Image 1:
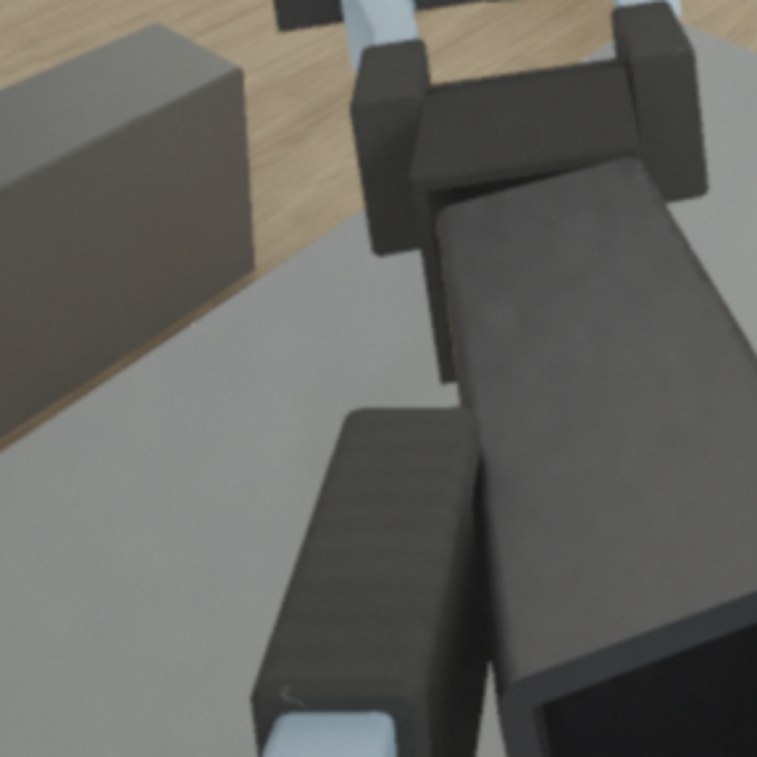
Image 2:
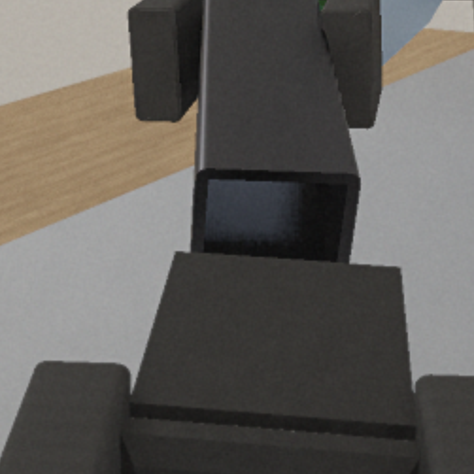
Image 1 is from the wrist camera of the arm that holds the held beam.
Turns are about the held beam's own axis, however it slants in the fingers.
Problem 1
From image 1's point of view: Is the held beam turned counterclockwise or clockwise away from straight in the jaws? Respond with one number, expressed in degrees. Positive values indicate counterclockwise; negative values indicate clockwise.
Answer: +10

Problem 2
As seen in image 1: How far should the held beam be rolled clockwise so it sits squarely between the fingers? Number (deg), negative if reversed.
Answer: +10
